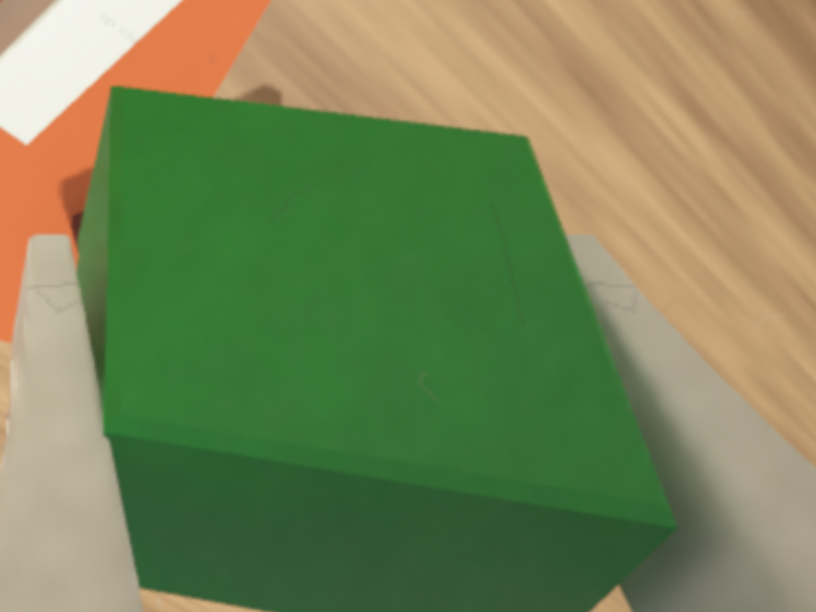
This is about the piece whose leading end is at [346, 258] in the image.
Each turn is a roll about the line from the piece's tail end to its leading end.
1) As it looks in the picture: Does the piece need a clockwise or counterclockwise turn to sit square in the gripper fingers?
Counterclockwise

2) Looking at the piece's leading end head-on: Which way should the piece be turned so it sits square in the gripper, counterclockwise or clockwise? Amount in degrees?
11 deg counterclockwise

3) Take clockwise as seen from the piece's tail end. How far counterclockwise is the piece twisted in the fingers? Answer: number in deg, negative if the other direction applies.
11

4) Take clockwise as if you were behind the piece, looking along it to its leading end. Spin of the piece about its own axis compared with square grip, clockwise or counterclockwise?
Counterclockwise
